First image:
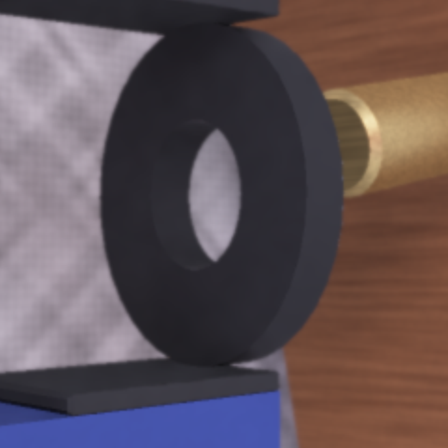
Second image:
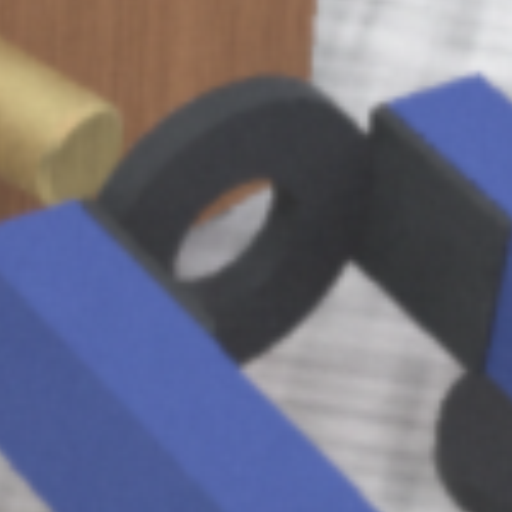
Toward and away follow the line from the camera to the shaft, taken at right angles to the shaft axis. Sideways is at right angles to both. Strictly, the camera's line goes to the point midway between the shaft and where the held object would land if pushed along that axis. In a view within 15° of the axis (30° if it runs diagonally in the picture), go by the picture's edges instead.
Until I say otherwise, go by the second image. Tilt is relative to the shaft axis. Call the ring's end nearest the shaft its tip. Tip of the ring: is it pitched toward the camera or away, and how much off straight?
Away, 5°
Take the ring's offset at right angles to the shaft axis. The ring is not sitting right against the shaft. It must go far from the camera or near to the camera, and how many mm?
Near to the camera, by 2.5 mm.
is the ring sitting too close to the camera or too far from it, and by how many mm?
too far from the camera, 2.5 mm
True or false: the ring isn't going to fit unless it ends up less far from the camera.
True
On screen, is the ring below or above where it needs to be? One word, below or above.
above
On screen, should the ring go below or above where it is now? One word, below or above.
below
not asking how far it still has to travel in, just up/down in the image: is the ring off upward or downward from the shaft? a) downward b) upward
b
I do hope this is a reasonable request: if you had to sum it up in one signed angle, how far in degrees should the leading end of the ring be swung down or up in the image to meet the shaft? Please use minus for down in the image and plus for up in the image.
-10°
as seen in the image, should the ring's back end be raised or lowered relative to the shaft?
it should be raised.
